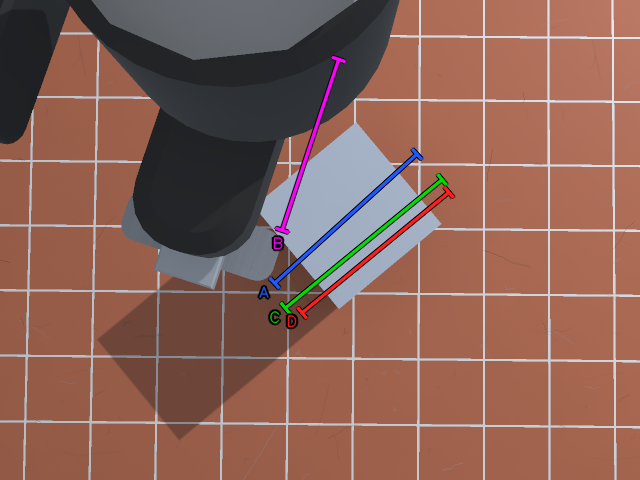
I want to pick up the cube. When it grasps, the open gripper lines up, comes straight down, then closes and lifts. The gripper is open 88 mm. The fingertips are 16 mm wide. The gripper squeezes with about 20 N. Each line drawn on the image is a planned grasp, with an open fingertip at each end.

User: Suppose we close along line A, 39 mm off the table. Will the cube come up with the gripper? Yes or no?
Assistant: Yes
